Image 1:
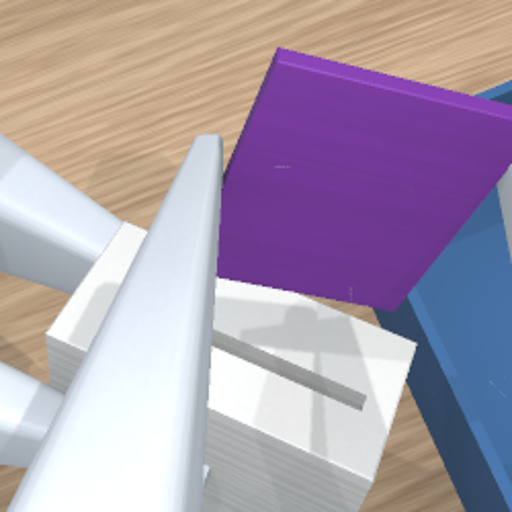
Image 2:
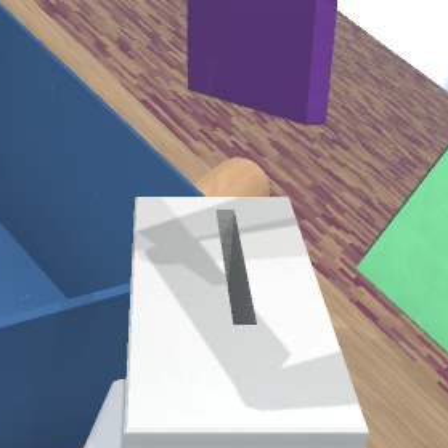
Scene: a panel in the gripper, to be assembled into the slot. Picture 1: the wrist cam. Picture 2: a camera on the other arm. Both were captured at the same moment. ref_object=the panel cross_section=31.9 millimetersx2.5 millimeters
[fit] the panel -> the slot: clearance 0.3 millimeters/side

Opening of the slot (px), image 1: (271, 363)
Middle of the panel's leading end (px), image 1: (292, 285)
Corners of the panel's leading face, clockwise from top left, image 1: (187, 258), (392, 298), (393, 312), (186, 272)
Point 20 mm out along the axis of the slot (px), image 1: (289, 295)
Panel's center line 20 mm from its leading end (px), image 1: (340, 206)
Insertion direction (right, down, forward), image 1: [-0.13, 0.70, 0.70]
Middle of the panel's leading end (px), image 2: (246, 104)
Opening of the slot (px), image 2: (233, 260)
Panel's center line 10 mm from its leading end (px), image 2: (250, 14)
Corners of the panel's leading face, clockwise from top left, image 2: (187, 90), (203, 88), (325, 124), (305, 126)
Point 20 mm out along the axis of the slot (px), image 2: (245, 123)
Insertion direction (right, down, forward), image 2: [0.00, 0.76, 0.65]
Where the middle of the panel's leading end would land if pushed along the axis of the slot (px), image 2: (233, 259)
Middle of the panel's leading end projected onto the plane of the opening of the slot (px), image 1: (272, 362)
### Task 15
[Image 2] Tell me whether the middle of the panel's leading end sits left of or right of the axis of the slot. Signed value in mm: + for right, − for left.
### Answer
-0.1
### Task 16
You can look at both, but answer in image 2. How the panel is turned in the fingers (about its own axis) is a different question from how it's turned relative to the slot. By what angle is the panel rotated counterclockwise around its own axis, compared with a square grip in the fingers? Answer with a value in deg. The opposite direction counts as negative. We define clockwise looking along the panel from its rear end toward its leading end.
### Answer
-1
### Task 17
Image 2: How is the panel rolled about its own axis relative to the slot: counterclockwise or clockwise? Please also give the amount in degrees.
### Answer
21° counterclockwise
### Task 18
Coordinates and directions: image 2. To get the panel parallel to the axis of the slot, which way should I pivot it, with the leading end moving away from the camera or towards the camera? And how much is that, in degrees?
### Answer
9° away
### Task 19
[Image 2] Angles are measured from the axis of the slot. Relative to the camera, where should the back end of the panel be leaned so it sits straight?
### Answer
Toward the camera
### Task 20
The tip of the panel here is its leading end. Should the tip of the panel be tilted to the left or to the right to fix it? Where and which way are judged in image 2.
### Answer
The tip should be tilted to the left.
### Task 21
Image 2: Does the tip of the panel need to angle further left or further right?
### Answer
Further left
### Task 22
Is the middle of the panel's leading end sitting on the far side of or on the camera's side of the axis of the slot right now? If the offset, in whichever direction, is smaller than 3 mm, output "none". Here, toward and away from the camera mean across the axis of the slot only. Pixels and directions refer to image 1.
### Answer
none
